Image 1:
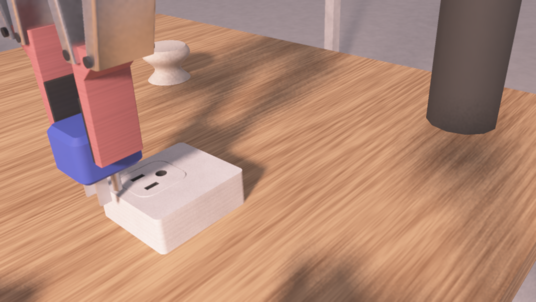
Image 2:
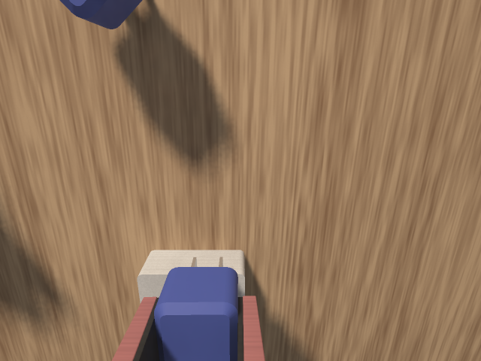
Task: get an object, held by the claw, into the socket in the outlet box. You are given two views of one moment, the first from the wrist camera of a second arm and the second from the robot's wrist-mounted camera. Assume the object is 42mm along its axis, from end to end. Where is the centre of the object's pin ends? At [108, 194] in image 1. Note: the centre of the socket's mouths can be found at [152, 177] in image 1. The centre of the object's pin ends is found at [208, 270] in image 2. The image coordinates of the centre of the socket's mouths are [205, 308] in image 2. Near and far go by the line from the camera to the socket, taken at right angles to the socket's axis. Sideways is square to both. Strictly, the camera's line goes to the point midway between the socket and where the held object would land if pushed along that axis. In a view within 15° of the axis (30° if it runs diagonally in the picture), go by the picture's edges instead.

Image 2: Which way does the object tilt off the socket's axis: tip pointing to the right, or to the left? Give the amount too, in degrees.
0°
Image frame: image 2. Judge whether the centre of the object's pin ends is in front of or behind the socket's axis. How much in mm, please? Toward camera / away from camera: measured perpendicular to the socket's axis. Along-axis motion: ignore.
in front, 25.5 mm
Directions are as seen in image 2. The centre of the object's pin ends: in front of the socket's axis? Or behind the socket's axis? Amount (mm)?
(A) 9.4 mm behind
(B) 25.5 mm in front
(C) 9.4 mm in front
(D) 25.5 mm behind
B
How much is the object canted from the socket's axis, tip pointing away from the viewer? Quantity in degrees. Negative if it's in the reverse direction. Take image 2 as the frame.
0
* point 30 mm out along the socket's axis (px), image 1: [143, 128]
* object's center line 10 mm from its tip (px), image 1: [104, 177]
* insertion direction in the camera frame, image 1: [0.04, 0.87, 0.49]
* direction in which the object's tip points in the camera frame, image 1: [0.03, 0.87, 0.49]
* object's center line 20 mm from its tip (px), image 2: [203, 300]
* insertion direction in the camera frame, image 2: [-0.03, -0.33, 0.94]
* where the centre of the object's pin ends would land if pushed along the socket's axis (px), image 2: [209, 268]
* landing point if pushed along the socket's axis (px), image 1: [108, 196]
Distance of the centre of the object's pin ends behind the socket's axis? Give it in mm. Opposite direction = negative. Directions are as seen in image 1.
-9.7
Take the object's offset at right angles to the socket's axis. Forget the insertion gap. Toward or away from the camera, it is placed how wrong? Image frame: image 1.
Too much toward the camera
